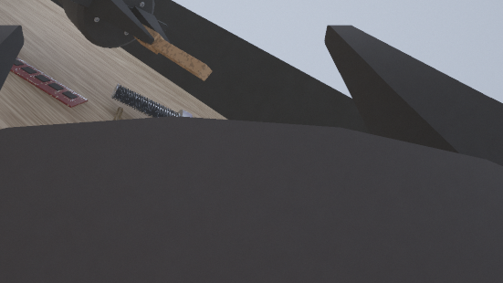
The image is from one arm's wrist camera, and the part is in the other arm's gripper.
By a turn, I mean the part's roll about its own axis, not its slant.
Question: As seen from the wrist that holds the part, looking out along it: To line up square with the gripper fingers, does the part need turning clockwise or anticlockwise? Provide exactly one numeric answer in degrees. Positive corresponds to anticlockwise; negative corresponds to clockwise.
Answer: -18
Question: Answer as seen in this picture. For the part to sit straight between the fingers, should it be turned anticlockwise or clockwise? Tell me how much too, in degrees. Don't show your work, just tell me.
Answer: 18° anticlockwise
